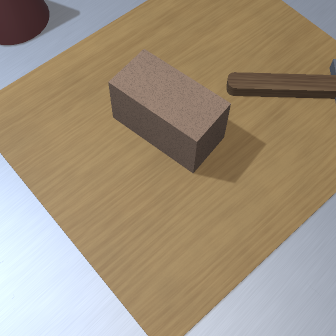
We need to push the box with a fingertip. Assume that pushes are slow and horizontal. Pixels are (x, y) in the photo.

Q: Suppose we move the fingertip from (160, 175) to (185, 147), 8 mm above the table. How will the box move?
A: It slides, and turns counterclockwise by about 15° (seen from above).
